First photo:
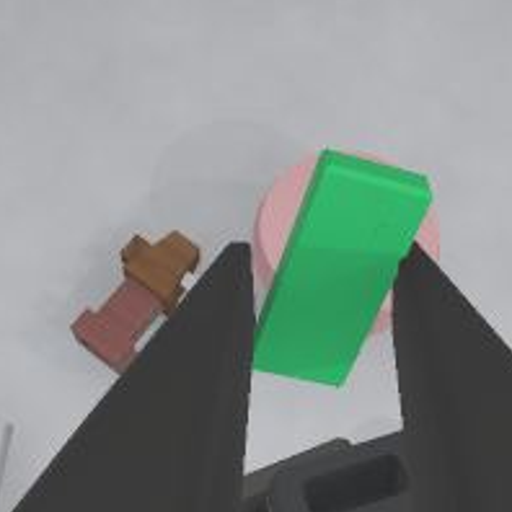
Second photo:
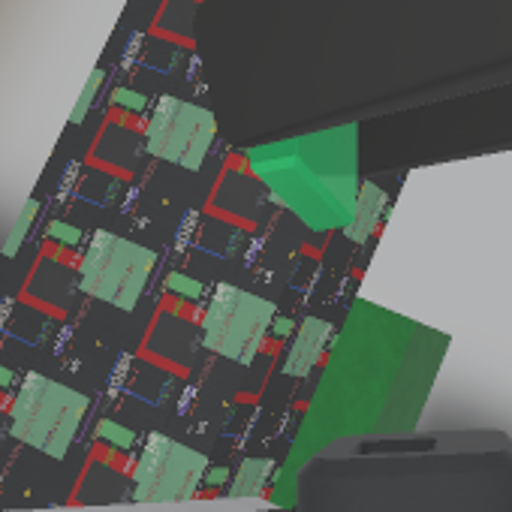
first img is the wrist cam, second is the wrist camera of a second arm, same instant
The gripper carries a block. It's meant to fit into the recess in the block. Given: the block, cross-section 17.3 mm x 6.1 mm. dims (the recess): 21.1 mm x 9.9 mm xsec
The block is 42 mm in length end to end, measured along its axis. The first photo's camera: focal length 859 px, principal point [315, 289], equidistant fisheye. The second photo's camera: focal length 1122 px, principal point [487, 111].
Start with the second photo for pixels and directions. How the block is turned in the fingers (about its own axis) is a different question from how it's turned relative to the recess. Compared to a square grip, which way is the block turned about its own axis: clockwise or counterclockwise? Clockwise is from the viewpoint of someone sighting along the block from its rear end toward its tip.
Counterclockwise
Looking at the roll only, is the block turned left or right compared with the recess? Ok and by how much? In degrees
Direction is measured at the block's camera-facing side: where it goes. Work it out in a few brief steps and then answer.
Across its tip, its midline runs from [285, 204] to [323, 197]
Matched to the recess, that would run from [283, 201] to [325, 200]
So it's rolled about 18° left
So: Left, 18°
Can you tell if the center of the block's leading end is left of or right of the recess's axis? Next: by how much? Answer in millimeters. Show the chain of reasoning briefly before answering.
Tip at [304, 200], recess at [394, 445]
Gap along the axis ≈ 28.9 mm
Pushed straight in, it lands at [305, 455]
Its miss has a component of 89.2 px left
Scale that way ≈ 8.64 px/mm
Offset = 89.2 / 8.64 = 10.3 mm
So: Left, 10.3 mm
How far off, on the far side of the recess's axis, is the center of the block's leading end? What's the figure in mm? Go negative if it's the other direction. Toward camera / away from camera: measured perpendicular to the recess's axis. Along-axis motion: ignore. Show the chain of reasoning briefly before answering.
The second photo: tip at [304, 200], recess at [394, 445]
The first photo: tip at [293, 369], recess at [356, 485]
Let g be the gap along the axis, d the offset away from the second photo's camera, and s the offset to the right in the second photo
s ≈ -10.3 mm
In the second photo it looks 28.3 mm out along the axis: 1.0 g + 0.07 d = 28.3
In the first photo it looks -11.7 mm across the axis (right is positive): 0.88 d + 0.47 s = -11.7
Solving: g = 28.8 mm, d = -7.8 mm
So: -7.8
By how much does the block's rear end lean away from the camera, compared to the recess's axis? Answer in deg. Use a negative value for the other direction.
20
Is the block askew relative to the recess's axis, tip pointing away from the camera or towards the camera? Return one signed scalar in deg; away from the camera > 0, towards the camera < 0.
-20
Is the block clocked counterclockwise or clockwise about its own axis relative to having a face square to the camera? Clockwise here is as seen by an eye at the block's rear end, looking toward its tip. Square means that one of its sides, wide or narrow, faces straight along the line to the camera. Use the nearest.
Clockwise
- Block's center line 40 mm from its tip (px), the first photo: [373, 183]
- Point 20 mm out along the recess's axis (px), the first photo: [358, 426]
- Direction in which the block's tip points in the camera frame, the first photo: [-0.31, 0.75, 0.58]
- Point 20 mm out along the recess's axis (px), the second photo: [391, 278]
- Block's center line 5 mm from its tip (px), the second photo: [306, 164]
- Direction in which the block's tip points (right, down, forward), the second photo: [0.05, 0.84, -0.54]
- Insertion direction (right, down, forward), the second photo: [0.04, 0.98, -0.21]
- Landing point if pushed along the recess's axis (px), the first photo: [299, 460]
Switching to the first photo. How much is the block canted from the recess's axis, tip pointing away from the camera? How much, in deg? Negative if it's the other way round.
-7
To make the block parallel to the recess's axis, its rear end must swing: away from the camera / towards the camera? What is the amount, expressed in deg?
Towards, 7°
